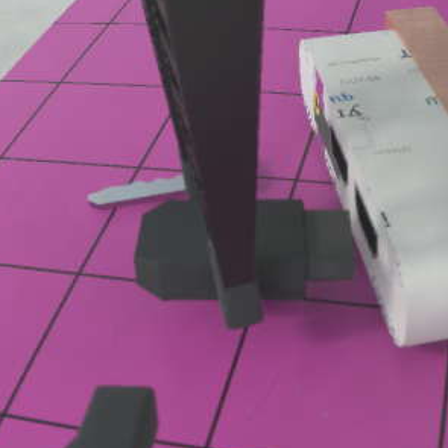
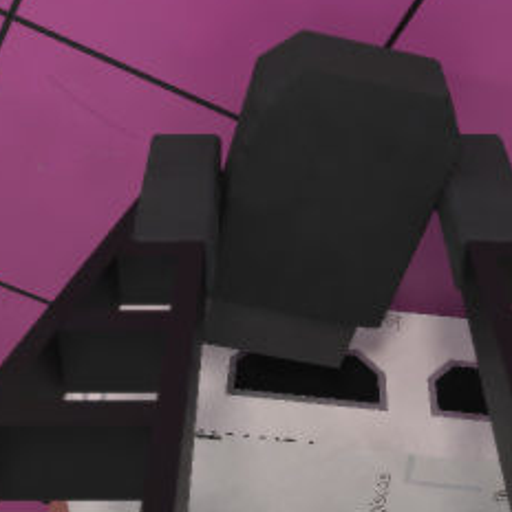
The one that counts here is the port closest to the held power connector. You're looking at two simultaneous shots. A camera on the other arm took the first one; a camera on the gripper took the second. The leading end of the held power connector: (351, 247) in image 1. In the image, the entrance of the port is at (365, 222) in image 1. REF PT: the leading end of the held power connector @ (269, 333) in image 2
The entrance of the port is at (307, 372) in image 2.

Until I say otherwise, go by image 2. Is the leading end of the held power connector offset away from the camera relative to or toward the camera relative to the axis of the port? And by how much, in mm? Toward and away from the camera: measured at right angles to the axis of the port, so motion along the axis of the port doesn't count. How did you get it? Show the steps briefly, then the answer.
Image 2: tip at (269, 333), port at (307, 372)
Image 1: tip at (351, 247), port at (365, 222)
Let g be the gap along the axis, d the offset away from image 2's camera, and s the offset to the right in image 2
s ≈ -6.1 mm
In image 2 it looks 4.2 mm out along the axis: 0.66 g + 0.75 d + 0.02 s = 4.2
In image 1 it looks 4.1 mm out along the axis: 0.98 g + 0.14 d + 0.14 s = 4.1
Solving: g = 4.8 mm, d = 1.5 mm
Final answer: Away, 1.5 mm
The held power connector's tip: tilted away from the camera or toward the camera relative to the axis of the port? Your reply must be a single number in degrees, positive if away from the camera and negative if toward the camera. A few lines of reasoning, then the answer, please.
If it were straight, the held power connector would be seen about 43° from end-on
It's seen about 41° from end-on
Its back end leans 43 - 41 = 2° toward the camera, so its tip points away from the camera
Final answer: 2
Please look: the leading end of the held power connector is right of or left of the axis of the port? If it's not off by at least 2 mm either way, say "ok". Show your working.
Tip at (269, 333), port at (307, 372)
Gap along the axis ≈ 4.9 mm
Pushed straight in, it lands at (266, 357)
Its miss has a component of 42.5 px left
Scale that way ≈ 6.93 px/mm
Offset = 42.5 / 6.93 = 6.1 mm
Final answer: Left
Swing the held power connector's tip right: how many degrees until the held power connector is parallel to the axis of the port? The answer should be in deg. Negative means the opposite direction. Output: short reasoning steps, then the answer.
Tip at (269, 333)
30 mm back along its center line: (327, 181)
If it were straight, that would be at (289, 166)
The difference has a component of 39.4 px right
At about 7.79 px/mm, that's 39.4 / 7.79 = 5.1 mm
Its back end leans asin(5.1 / 30) = 10° that way, so its tip points left
Final answer: 10
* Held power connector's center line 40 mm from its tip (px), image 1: (179, 248)
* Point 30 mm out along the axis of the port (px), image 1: (240, 241)
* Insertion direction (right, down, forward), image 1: [0.98, -0.15, 0.15]
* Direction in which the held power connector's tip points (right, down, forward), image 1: [1.00, 0.00, 0.06]
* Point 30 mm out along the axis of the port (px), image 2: (331, 210)
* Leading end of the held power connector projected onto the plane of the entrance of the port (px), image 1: (372, 244)
